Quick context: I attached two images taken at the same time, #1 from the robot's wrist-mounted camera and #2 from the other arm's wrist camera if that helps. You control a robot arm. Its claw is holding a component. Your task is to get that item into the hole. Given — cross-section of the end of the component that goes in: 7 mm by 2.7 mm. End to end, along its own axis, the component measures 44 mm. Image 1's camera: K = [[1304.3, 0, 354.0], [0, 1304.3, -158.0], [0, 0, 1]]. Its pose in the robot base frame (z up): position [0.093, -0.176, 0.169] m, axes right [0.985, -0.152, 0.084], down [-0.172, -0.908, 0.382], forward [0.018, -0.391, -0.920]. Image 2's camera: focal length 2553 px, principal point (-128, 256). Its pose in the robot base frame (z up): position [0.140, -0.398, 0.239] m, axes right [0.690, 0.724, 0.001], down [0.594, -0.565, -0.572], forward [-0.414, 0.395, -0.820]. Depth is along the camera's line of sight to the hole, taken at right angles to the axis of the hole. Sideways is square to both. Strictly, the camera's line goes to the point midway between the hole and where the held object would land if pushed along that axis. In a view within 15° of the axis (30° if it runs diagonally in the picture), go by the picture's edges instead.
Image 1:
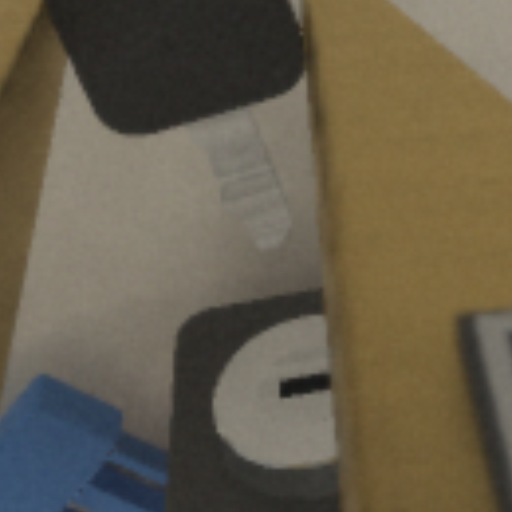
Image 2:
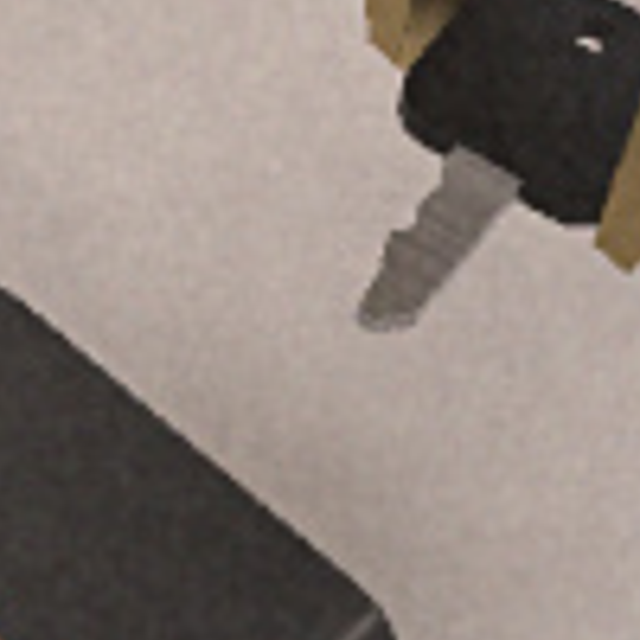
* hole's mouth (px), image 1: (308, 384)
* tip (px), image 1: (270, 241)
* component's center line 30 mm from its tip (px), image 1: (185, 40)
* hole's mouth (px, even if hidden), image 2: (166, 520)
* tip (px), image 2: (365, 320)
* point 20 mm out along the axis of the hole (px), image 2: (315, 387)
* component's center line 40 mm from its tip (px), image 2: (592, 40)
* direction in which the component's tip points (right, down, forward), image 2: [-0.63, 0.67, -0.40]
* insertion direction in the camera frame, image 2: [-0.72, 0.56, -0.40]
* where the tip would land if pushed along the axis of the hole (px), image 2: (167, 496)
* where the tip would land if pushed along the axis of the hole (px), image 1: (307, 408)
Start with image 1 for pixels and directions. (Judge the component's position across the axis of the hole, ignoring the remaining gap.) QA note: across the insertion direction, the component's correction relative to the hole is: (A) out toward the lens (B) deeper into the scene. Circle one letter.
B
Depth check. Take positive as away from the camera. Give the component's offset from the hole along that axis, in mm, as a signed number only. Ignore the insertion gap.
-4
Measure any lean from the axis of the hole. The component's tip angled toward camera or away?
away
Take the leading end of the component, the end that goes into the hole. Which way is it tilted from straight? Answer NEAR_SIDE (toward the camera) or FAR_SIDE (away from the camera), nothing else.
FAR_SIDE
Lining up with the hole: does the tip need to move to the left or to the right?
right
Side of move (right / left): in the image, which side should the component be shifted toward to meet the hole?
Right
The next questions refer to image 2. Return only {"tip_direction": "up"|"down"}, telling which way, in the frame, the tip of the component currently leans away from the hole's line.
{"tip_direction": "down"}
